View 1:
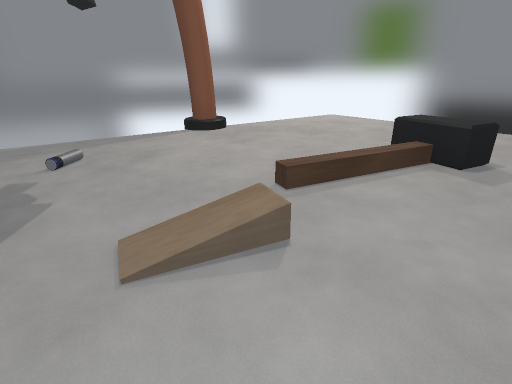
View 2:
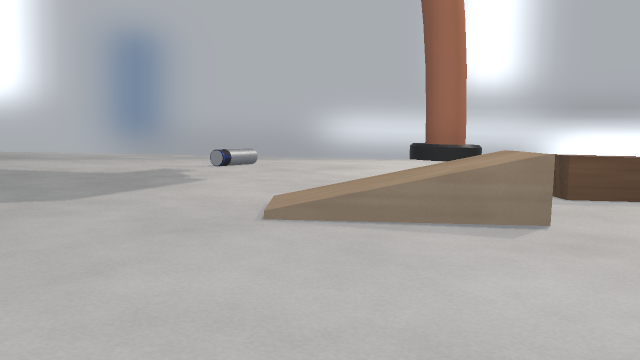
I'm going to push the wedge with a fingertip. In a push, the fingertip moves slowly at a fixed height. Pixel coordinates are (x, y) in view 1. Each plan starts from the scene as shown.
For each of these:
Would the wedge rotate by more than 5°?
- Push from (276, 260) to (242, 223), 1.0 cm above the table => Yes.
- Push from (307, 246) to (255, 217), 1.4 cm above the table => Yes.
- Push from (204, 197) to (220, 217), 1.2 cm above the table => No.
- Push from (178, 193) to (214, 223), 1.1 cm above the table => Yes.
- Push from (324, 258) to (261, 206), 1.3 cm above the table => Yes.
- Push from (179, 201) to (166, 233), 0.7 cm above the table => Yes.
